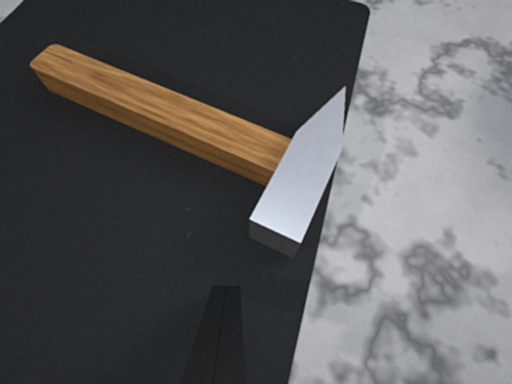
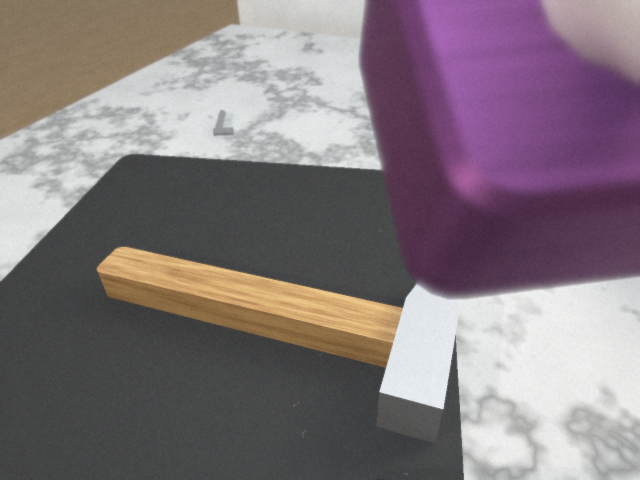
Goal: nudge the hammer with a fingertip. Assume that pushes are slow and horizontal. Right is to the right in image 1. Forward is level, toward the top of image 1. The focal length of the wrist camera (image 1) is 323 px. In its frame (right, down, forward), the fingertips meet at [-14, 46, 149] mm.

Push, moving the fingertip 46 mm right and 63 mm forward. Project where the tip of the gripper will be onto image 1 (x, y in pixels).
[314, 174]

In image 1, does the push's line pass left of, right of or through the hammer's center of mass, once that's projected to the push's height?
Right of it

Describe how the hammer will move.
It slides, and turns counterclockwise by about 30° (seen from above).
